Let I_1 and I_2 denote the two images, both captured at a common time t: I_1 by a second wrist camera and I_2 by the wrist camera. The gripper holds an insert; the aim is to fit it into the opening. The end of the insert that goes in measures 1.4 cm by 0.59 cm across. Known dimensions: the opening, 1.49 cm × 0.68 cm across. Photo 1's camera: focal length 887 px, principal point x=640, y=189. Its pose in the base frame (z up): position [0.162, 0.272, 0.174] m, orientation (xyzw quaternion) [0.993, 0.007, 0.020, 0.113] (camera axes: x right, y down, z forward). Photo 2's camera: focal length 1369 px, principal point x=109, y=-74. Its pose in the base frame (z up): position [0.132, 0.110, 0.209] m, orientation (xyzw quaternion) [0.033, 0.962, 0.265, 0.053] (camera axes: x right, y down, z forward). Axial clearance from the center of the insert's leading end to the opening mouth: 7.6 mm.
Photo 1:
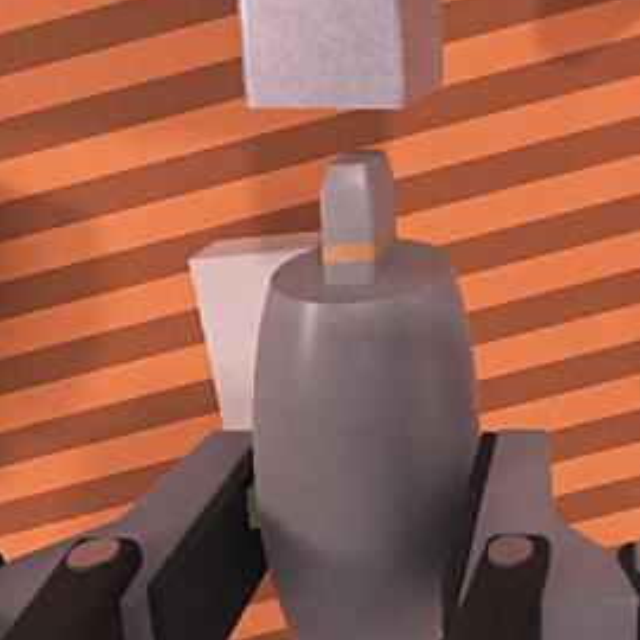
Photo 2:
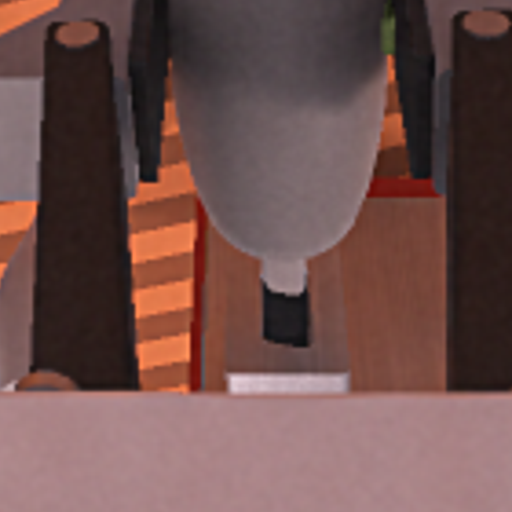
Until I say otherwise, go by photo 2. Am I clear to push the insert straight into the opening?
Yes. It's lined up and straight, so push it straight in.
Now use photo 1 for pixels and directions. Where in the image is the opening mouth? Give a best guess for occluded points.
x=355, y=94
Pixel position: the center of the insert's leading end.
x=358, y=156
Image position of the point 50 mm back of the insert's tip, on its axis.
x=376, y=524
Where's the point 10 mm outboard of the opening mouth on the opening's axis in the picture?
x=360, y=176
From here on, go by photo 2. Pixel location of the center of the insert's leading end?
x=283, y=267
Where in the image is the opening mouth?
x=284, y=305
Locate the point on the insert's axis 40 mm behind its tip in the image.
x=276, y=34
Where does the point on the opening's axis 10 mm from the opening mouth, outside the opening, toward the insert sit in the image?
x=283, y=254
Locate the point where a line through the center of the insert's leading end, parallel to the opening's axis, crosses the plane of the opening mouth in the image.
x=285, y=306
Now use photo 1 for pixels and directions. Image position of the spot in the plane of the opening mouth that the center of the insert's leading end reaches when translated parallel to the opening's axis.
x=355, y=94
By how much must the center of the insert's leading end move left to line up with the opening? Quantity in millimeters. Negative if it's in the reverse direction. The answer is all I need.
0.0
